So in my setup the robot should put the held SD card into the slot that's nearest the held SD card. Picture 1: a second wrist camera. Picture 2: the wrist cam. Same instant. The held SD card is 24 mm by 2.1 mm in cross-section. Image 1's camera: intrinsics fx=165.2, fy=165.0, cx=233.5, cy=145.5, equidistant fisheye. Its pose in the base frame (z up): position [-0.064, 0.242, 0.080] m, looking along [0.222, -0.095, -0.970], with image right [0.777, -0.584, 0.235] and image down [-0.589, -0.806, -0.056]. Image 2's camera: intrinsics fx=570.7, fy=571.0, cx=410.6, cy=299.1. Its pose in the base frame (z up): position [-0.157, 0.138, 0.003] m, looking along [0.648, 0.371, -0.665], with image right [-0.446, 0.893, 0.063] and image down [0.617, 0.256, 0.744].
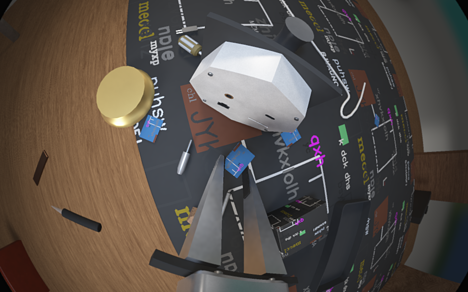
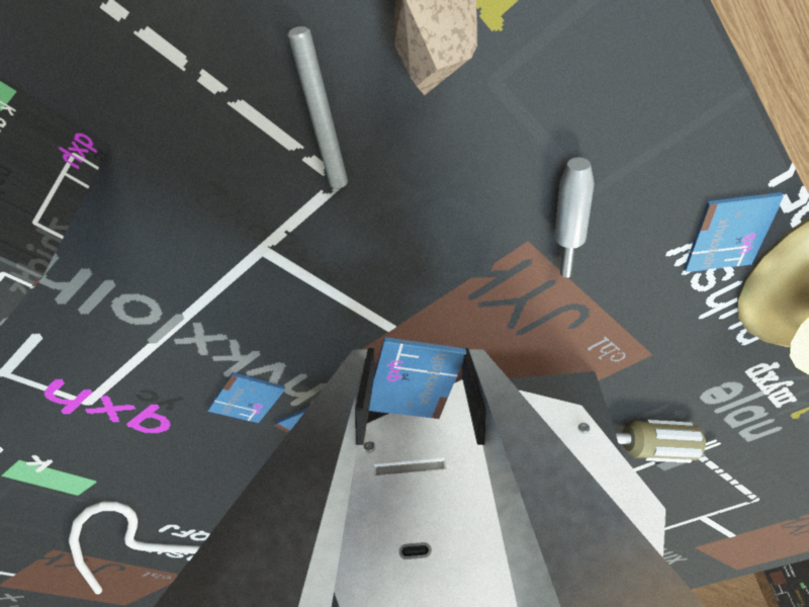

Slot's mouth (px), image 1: [258, 122]
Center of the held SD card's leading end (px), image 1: [247, 149]
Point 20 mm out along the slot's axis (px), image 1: [252, 138]
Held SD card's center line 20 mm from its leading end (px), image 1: [235, 163]
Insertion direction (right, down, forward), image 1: [0.38, -0.91, 0.14]
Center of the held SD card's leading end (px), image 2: [402, 412]
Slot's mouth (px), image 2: [409, 466]
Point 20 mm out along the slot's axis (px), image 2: [405, 440]
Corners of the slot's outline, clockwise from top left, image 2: [375, 466], [443, 460], [444, 467], [375, 473]
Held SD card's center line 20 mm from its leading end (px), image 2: [416, 372]
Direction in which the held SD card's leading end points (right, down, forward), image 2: [-0.21, 0.73, 0.65]
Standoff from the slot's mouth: 32.4 mm
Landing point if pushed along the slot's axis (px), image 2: [409, 458]
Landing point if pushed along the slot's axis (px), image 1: [257, 123]
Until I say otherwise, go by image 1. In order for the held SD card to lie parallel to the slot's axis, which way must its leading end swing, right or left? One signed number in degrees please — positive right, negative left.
-17
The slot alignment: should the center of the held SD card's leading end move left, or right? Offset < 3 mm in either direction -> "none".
none
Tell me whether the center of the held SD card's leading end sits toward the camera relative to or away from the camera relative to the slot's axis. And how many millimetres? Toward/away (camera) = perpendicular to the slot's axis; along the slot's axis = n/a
Away, 3.2 mm
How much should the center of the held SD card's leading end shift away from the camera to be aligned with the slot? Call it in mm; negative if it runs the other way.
-3.2
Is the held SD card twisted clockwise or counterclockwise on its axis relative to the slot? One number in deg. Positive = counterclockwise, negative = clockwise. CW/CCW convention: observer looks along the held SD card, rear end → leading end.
-3
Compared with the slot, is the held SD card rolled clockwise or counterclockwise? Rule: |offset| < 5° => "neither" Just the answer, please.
neither
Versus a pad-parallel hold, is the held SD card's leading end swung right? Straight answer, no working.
Yes
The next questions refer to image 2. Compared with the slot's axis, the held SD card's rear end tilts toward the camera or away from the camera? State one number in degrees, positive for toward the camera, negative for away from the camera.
-4
